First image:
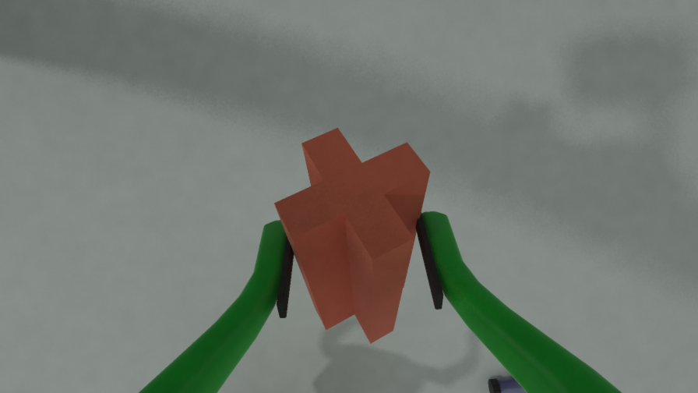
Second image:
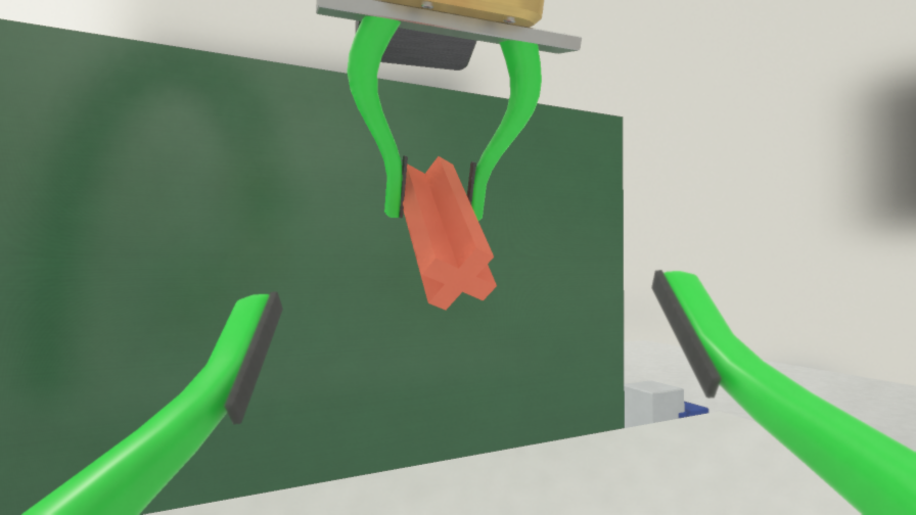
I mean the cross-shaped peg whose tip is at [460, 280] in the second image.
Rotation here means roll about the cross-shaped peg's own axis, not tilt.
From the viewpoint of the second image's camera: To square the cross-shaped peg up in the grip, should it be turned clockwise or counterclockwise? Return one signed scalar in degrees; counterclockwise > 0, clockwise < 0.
26
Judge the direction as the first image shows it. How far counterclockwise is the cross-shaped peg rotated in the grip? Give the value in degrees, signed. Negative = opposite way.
26
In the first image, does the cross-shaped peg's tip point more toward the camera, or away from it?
Away
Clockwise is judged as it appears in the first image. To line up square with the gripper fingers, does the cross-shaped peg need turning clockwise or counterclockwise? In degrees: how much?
Clockwise, 26°
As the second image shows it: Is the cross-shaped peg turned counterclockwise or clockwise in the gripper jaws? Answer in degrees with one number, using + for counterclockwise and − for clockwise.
-26
